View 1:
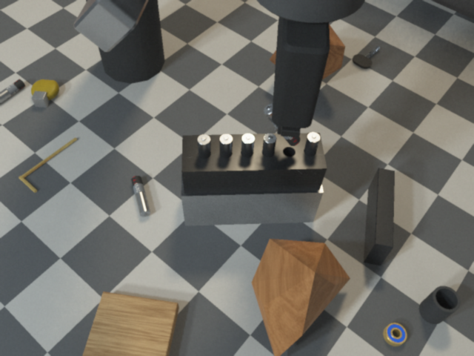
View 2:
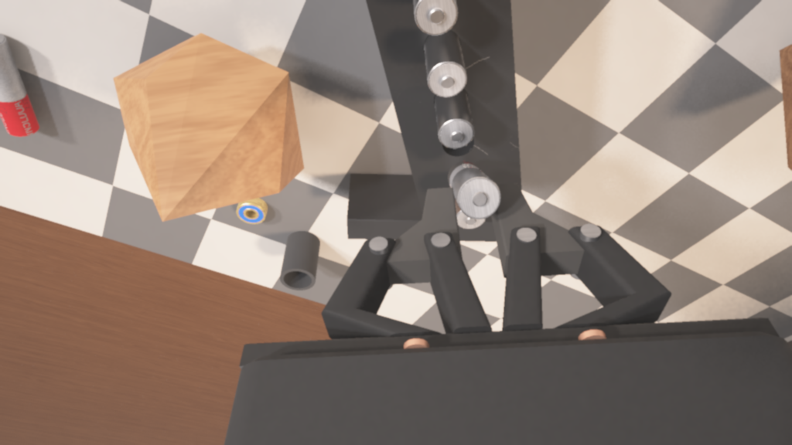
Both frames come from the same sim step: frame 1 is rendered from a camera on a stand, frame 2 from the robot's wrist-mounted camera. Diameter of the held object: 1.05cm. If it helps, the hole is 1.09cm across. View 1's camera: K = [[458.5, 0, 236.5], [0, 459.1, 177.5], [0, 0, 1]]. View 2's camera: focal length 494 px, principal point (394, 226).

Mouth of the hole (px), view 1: (289, 151)
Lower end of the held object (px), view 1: (294, 141)
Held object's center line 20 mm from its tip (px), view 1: (283, 127)
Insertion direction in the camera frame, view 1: [-0.03, 0.56, 0.82]
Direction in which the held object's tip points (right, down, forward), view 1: [0.53, 0.51, 0.67]
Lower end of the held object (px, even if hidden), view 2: (463, 177)
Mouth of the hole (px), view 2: (458, 143)
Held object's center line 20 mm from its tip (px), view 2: (469, 185)
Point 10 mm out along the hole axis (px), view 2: (461, 162)
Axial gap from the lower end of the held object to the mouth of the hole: 14 mm
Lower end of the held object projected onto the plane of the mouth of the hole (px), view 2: (459, 150)
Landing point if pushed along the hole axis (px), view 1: (292, 151)
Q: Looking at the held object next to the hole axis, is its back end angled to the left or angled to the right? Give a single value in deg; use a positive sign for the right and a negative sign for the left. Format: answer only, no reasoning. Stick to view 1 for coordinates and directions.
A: -33
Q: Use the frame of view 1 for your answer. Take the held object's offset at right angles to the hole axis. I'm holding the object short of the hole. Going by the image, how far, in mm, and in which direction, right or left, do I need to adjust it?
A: 3 mm, left
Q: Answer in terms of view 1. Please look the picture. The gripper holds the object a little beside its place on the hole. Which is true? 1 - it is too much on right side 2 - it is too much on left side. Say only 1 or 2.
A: 1
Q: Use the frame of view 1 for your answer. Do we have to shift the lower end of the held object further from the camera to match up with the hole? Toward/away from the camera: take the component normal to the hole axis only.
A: No
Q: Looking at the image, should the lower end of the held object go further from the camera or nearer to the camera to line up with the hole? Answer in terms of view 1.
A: Nearer
